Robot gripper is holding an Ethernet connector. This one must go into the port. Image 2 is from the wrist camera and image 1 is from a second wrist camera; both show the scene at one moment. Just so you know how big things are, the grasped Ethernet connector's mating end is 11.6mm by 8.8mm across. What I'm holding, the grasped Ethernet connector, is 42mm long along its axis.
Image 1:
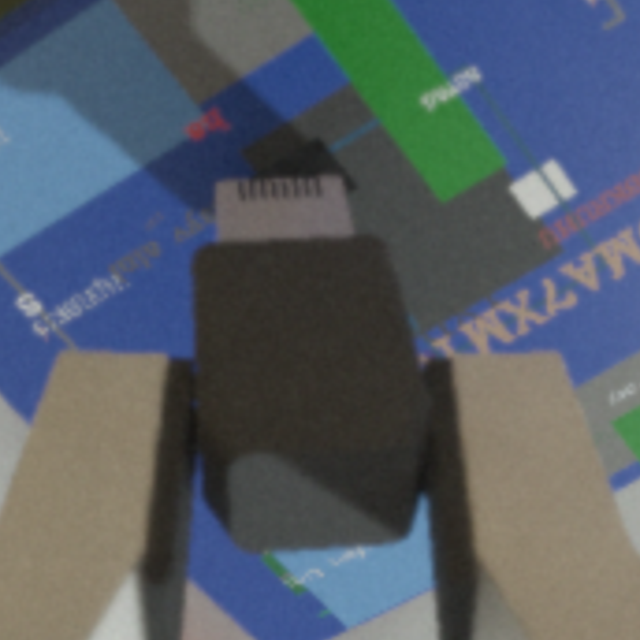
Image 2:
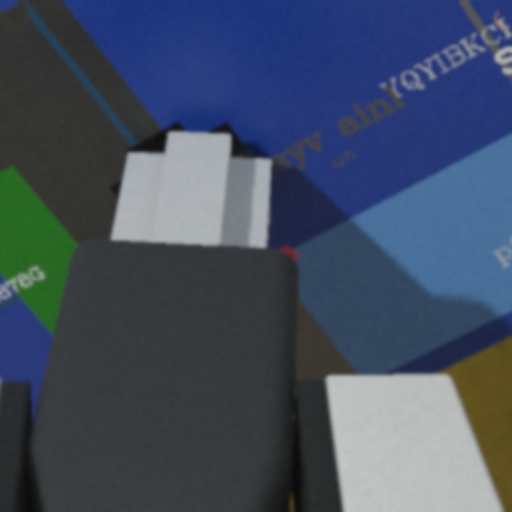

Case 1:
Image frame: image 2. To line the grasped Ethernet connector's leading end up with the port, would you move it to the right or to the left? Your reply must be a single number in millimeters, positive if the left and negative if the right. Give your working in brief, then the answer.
Leading end at [199, 187], port at [190, 184]
Gap along the axis ≈ 1.6 mm
Pushed straight in, it lands at [200, 177]
Its miss has a component of 9.6 px to the right
Scale that way ≈ 12.02 px/mm
Offset = 9.6 / 12.02 = 0.8 mm
=> 0.8

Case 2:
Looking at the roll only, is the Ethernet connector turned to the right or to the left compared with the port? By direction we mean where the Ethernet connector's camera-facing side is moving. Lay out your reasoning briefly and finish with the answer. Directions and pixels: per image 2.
Across its leading end, its midline runs from [129, 184] to [269, 191]
Matched to the port, that would run from [141, 217] to [258, 157]
So it's rolled about 34° to the right
=> right

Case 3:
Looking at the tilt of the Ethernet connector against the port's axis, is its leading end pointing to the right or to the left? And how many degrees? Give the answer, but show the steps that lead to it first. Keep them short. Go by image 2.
Leading end at [199, 187]
30 mm back along its center line: [166, 448]
If it were straight, that would be at [187, 439]
The difference has a component of 20.9 px to the left
At about 15.08 px/mm, that's 20.9 / 15.08 = 1.4 mm
Its rear end leans asin(1.4 / 30) = 3° that way, so its leading end points to the right
=> 3° right

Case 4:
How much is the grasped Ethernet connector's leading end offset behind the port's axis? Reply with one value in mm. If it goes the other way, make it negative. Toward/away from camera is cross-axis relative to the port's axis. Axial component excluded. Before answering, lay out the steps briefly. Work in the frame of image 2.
Image 2: leading end at [199, 187], port at [190, 184]
Image 1: leading end at [278, 209], port at [286, 194]
Let g be the gap along the axis, d the offset away from image 2's camera, and s the offset to the right in image 2
s ≈ 0.8 mm
In image 2 it looks 0.3 mm out along the axis: 0.55 g + 0.84 d = 0.3
In image 1 it looks 1.4 mm out along the axis: 0.51 g - 0.86 d - 0.07 s = 1.4
Solving: g = 1.6 mm, d = -0.7 mm
=> -0.7
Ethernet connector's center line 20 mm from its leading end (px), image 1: [296, 327]
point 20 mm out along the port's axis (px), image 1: [293, 315]
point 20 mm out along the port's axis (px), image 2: [181, 336]
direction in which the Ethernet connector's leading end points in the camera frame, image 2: [0.07, -0.45, 0.89]
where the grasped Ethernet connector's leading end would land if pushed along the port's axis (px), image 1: [278, 200]

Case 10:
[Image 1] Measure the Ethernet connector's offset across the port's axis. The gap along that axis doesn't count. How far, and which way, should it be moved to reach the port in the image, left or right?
0.8 mm right

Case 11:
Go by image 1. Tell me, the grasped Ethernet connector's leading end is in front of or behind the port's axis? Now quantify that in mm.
0.7 mm behind
